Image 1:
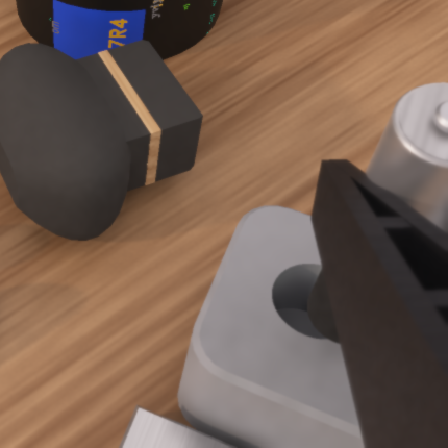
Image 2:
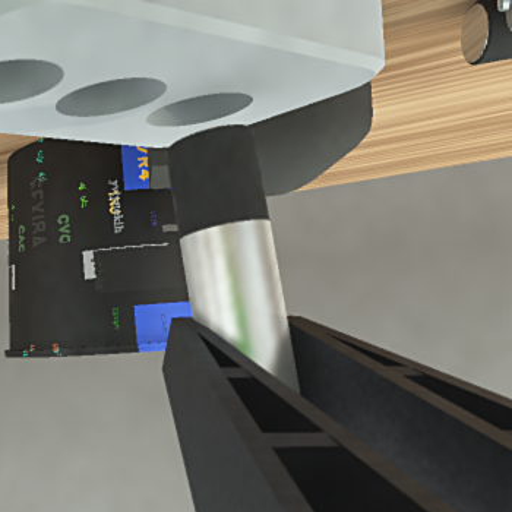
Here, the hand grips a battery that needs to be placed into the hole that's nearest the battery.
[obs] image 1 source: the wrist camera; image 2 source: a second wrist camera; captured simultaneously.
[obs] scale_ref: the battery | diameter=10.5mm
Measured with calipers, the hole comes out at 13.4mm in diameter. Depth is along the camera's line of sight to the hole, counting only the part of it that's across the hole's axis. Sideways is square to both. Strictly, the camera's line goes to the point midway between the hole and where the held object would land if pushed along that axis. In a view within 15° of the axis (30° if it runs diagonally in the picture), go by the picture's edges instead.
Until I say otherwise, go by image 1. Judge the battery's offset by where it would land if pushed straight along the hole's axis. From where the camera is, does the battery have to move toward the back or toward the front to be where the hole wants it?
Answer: back
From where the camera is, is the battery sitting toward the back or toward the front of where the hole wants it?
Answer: front
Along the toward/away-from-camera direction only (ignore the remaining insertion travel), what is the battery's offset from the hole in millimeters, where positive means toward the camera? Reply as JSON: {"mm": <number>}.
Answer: {"mm": 3.4}
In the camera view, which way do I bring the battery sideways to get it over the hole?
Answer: To the left
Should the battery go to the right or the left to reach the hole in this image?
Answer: The left
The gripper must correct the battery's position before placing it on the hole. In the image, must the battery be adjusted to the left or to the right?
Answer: To the left
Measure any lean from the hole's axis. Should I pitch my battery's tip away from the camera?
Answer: No.
